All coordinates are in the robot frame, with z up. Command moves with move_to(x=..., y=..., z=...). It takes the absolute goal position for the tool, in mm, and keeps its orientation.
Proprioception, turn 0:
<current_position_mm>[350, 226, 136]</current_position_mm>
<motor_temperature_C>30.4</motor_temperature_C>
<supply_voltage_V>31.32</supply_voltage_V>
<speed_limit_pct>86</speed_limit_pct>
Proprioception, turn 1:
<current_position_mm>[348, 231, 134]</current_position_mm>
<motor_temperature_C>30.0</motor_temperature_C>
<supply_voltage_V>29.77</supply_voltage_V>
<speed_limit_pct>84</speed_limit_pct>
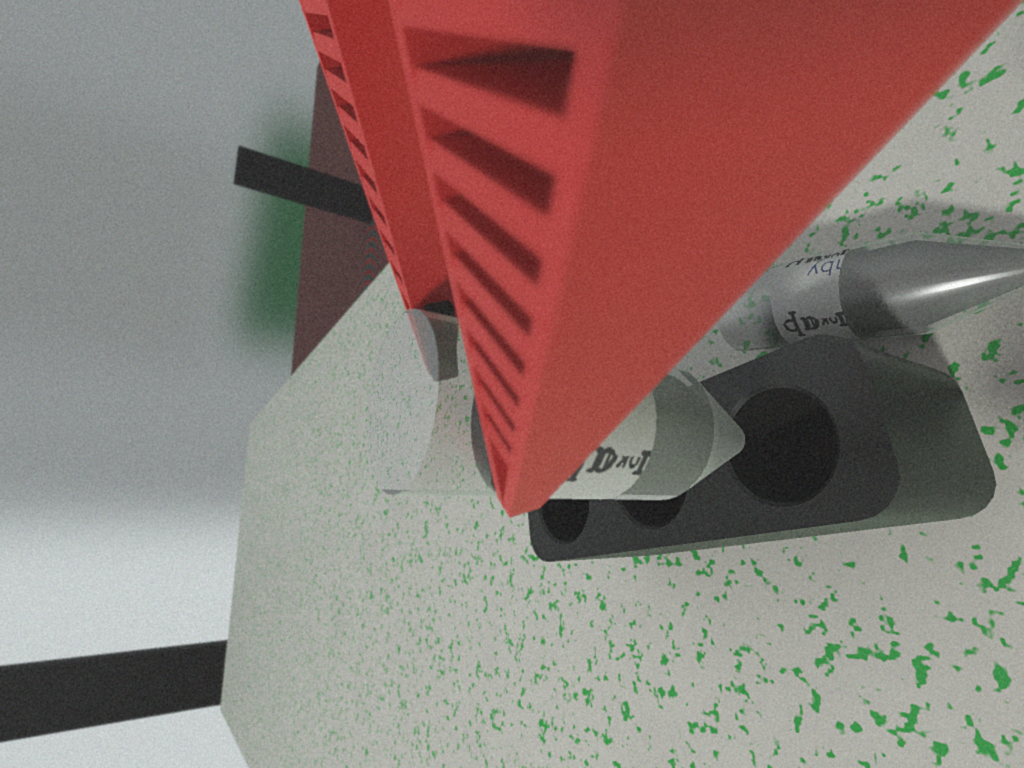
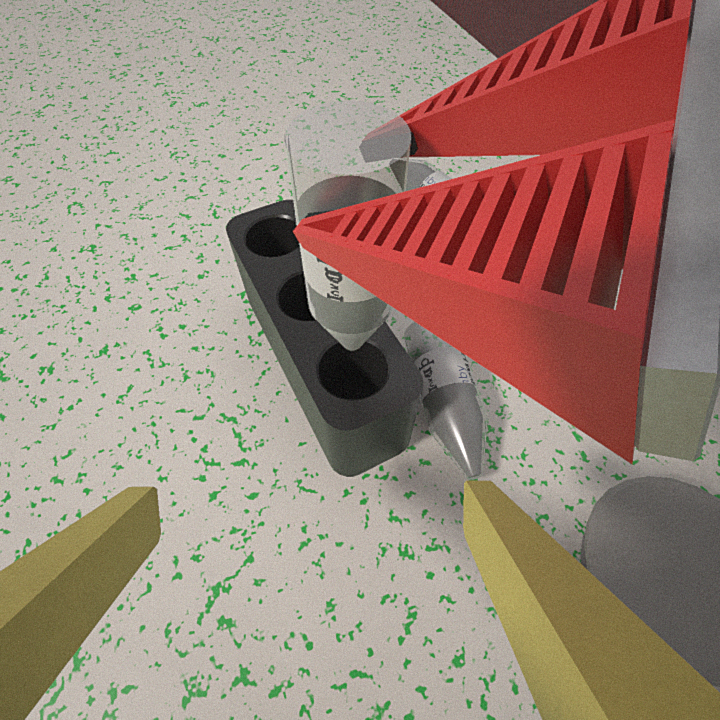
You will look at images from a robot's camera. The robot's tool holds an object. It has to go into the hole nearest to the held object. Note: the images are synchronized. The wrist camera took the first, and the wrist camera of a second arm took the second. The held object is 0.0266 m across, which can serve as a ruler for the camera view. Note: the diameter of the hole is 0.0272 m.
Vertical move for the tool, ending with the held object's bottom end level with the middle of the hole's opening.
move_to(x=348, y=231, z=117)

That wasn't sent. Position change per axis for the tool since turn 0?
[-2, 5, -2]

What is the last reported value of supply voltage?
29.77 V

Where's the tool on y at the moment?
231
